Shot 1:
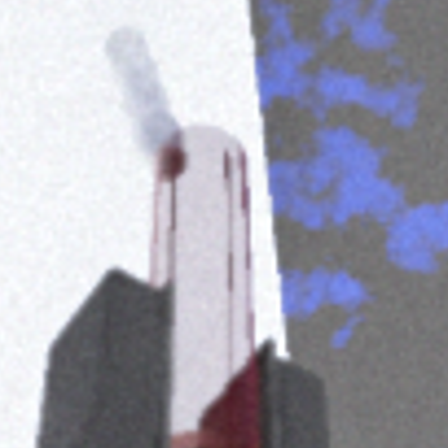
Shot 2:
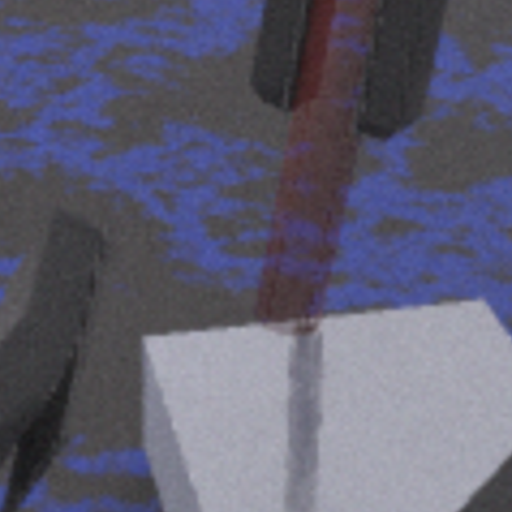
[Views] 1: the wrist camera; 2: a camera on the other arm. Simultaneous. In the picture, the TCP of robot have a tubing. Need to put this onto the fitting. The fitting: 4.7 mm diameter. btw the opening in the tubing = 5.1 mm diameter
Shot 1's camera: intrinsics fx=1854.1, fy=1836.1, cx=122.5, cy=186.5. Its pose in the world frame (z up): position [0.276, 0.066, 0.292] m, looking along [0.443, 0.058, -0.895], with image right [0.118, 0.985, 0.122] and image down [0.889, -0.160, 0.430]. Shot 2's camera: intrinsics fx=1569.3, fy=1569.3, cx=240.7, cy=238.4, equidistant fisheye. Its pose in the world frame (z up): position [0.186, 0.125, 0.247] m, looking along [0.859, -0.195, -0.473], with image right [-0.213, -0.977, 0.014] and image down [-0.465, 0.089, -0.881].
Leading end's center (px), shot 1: (201, 163)
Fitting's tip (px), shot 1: (167, 164)
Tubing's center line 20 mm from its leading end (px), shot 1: (200, 287)
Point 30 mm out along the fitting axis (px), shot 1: (225, 332)
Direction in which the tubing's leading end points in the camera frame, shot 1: [0.04, -0.50, 0.86]
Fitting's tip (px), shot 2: (308, 328)
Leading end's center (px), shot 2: (286, 321)
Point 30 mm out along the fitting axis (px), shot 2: (316, 107)
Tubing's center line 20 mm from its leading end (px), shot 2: (317, 172)
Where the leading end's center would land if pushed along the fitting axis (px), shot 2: (286, 332)
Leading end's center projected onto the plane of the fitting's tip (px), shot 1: (198, 156)
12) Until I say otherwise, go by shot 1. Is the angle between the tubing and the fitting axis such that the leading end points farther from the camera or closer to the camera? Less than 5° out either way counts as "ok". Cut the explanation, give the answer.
ok
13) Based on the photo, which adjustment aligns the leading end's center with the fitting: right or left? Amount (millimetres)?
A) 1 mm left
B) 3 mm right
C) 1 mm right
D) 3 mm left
D
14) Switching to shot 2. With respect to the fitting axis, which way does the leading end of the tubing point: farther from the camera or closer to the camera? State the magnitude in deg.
6° closer
